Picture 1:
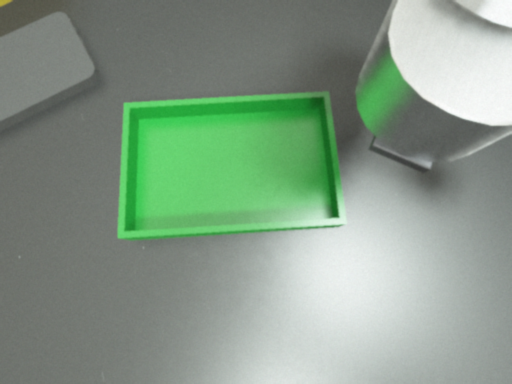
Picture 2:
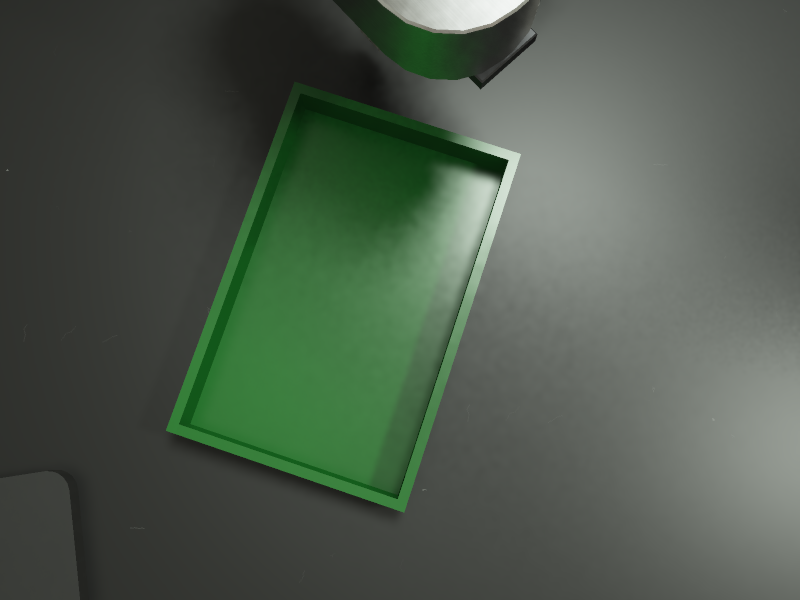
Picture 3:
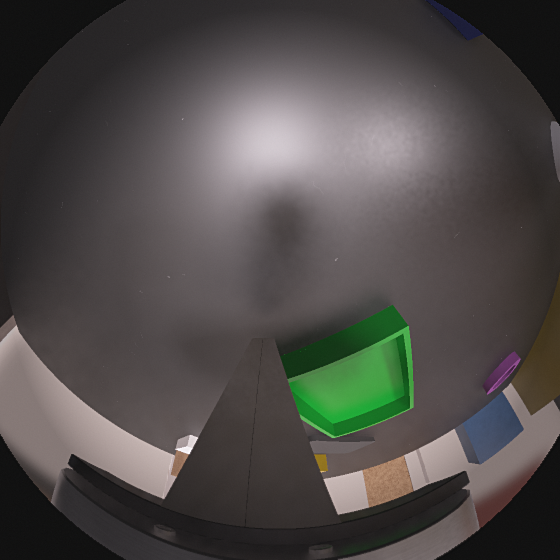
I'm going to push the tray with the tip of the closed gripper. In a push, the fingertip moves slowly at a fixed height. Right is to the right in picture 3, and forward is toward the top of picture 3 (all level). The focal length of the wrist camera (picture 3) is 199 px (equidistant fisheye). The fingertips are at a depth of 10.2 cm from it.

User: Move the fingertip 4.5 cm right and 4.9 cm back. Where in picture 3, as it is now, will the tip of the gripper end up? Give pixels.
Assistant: (331, 386)

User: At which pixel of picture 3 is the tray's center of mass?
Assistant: (355, 392)

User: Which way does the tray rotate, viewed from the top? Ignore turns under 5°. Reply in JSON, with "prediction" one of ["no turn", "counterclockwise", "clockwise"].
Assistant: {"prediction": "no turn"}

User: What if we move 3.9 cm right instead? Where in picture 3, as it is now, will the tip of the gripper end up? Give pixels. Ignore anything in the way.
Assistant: (335, 339)
